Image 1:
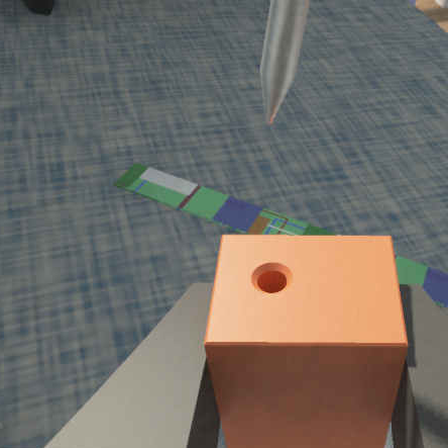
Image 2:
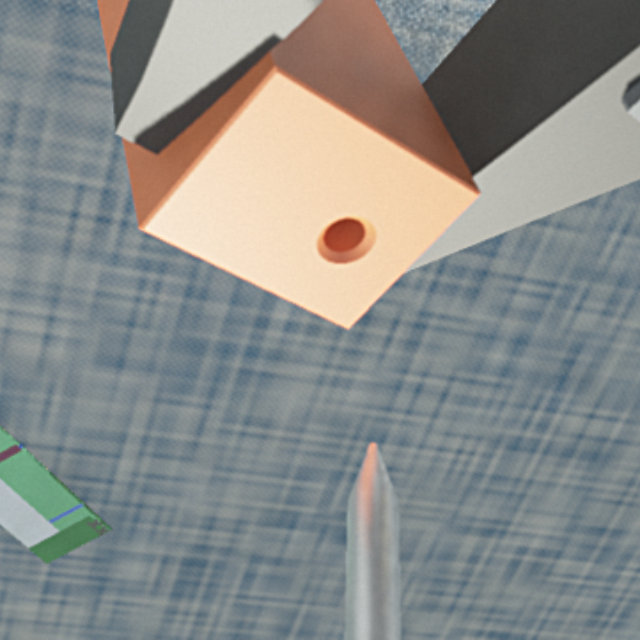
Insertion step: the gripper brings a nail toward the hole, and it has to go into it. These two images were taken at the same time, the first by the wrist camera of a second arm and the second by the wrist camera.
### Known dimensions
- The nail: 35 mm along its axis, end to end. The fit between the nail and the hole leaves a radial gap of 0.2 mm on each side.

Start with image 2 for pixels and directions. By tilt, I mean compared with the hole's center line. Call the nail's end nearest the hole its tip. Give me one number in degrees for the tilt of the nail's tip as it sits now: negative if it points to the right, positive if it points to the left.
-15°
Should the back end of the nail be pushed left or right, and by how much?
Right, 15°
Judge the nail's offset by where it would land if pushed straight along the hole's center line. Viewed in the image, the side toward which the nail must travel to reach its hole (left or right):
Right
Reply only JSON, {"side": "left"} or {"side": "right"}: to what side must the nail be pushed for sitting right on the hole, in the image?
{"side": "right"}
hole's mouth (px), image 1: (272, 277)
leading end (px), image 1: (268, 122)
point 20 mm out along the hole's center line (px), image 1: (265, 167)
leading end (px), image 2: (373, 445)
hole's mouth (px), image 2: (346, 240)
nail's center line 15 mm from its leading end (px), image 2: (372, 597)
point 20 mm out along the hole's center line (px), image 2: (402, 384)
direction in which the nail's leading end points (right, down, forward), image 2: [0.03, -0.62, 0.78]
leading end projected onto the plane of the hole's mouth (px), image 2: (313, 272)
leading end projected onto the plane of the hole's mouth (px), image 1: (275, 253)
